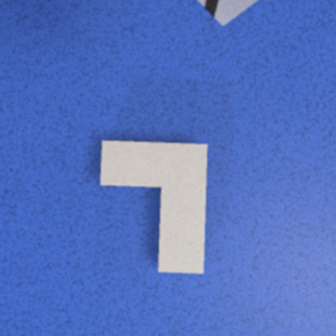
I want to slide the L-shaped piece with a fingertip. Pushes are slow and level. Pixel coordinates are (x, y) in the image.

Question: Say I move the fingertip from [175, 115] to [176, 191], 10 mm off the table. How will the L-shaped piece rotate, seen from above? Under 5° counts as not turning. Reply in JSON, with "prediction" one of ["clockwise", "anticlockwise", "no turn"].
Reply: {"prediction": "clockwise"}
